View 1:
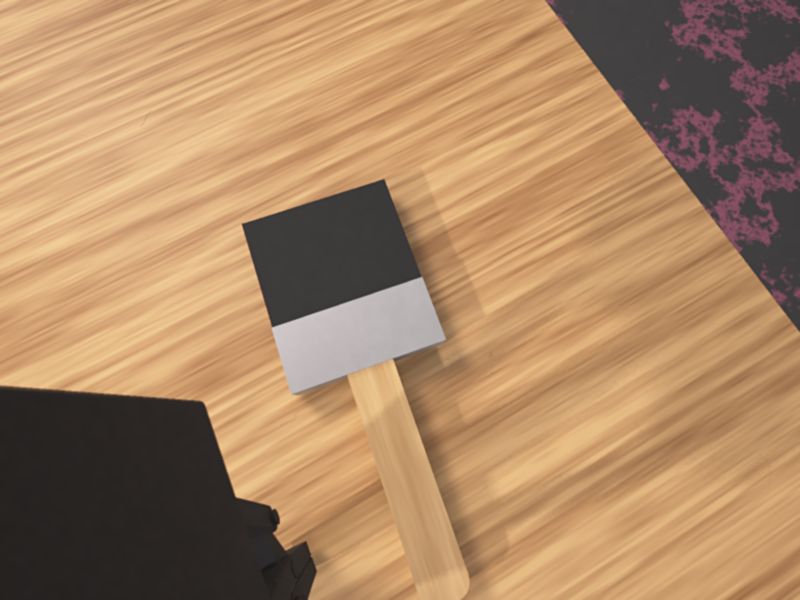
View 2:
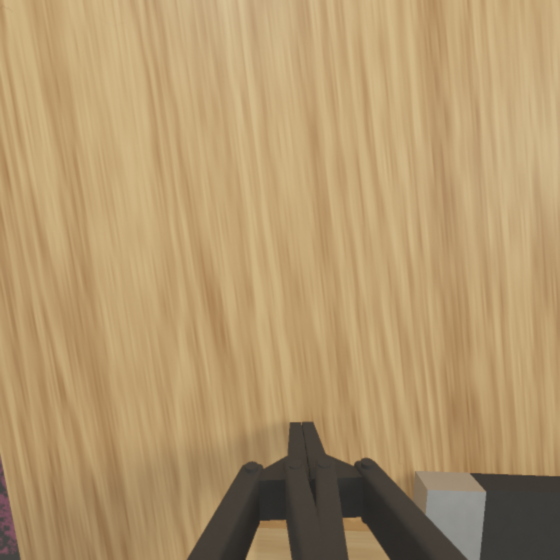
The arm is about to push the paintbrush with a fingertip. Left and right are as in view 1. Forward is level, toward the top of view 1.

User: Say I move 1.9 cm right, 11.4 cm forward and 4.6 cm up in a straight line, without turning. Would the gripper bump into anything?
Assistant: No
